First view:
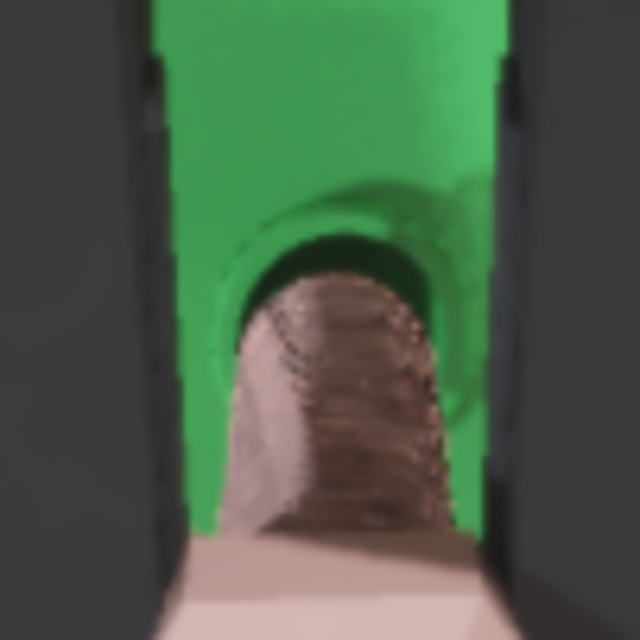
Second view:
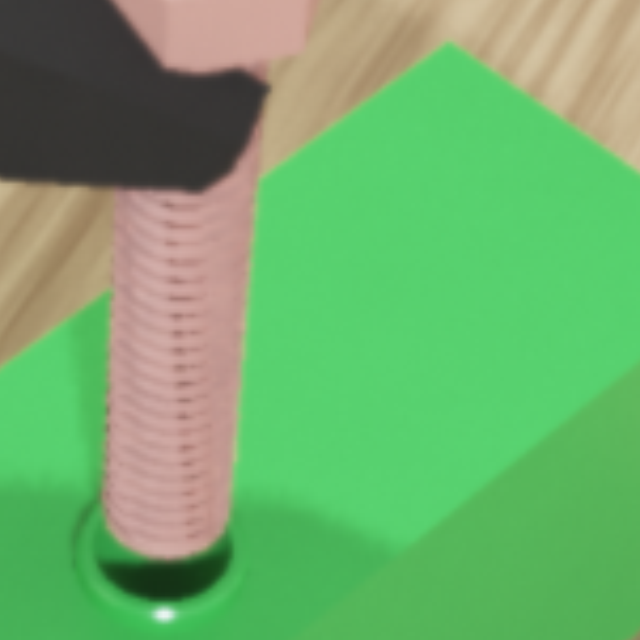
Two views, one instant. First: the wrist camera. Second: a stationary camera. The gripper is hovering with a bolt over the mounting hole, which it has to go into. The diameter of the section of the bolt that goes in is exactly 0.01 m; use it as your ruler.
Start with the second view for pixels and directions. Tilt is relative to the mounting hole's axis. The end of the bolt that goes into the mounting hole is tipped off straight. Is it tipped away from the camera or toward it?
away

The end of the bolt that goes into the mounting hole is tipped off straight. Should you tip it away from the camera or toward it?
toward

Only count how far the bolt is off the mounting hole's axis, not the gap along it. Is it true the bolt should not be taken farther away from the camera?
No
